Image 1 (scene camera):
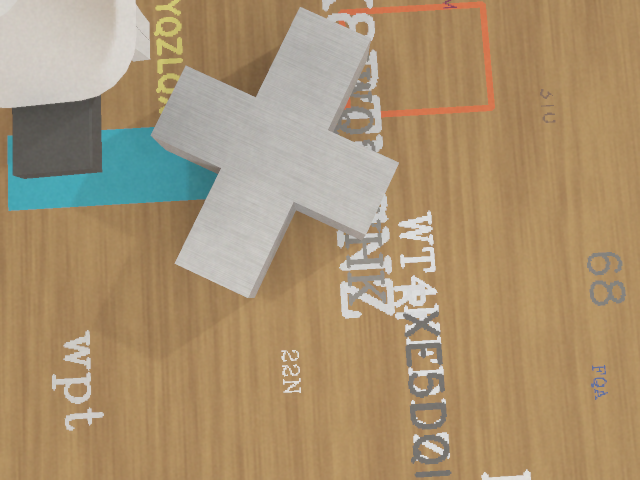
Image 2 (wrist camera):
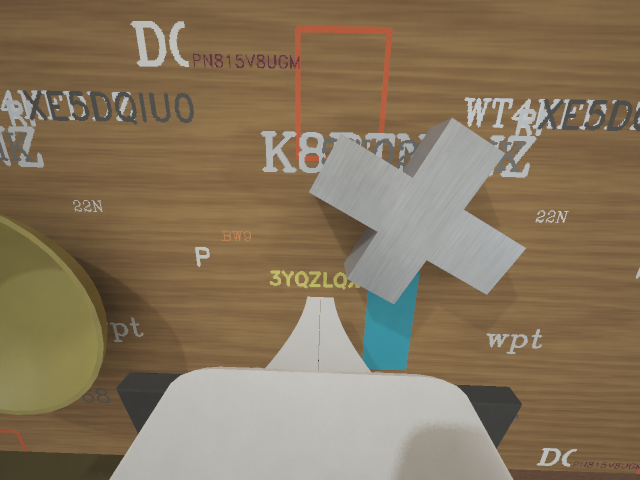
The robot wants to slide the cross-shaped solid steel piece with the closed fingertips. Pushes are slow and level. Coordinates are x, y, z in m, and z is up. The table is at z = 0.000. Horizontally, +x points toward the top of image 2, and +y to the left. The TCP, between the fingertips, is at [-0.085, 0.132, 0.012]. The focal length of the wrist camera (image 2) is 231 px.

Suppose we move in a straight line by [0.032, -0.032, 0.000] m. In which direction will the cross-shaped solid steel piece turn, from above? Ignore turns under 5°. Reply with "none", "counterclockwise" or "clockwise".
none

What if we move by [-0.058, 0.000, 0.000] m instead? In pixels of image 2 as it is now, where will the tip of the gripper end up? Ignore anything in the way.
[320, 386]

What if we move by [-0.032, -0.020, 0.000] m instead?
[354, 350]
